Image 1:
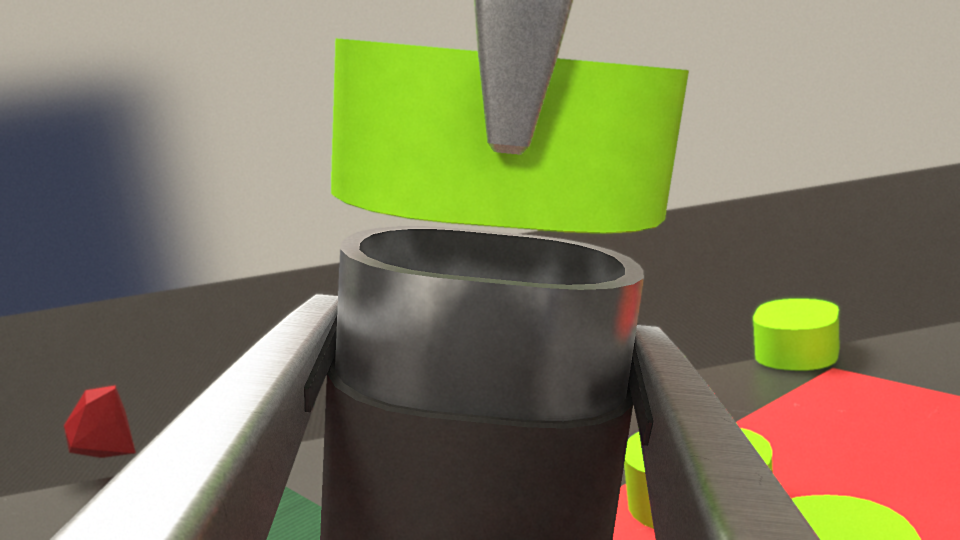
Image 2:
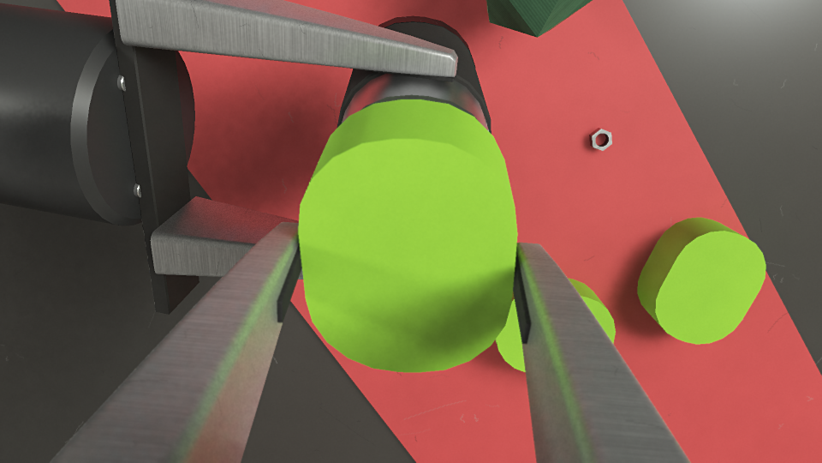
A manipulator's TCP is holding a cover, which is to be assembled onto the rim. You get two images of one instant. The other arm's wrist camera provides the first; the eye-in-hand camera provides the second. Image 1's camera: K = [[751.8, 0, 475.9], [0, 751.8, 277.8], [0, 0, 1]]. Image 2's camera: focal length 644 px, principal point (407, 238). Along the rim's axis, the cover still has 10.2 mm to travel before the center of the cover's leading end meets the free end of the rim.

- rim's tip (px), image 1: (492, 253)
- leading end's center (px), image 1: (496, 199)
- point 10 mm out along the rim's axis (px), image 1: (497, 200)
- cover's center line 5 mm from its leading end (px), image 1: (499, 172)
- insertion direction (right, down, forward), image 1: [-0.09, 0.96, 0.25]
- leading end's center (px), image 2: (412, 214)
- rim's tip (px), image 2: (411, 196)
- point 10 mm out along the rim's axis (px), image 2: (411, 214)
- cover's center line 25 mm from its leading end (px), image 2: (407, 266)
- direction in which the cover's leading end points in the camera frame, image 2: [0.05, -0.49, 0.87]
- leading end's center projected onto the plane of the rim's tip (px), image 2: (412, 196)
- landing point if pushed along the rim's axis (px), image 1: (491, 253)
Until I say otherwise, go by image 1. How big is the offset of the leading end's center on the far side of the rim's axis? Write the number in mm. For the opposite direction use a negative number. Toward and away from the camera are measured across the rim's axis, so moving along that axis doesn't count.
0.2
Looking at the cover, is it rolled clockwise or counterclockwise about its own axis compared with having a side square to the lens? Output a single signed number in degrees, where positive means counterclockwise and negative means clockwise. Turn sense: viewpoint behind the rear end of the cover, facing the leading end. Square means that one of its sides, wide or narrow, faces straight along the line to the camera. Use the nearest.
5
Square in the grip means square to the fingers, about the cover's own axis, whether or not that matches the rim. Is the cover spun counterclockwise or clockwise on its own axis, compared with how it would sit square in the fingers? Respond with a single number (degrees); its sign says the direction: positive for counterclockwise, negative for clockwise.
5
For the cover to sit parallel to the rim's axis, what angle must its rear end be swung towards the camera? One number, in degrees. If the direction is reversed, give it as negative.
-2
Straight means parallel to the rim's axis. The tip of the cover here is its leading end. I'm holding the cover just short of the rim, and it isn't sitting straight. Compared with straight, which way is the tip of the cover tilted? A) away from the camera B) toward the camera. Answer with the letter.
A
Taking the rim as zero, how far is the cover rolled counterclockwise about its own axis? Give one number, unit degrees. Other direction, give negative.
5
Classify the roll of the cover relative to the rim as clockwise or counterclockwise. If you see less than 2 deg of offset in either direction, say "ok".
counterclockwise
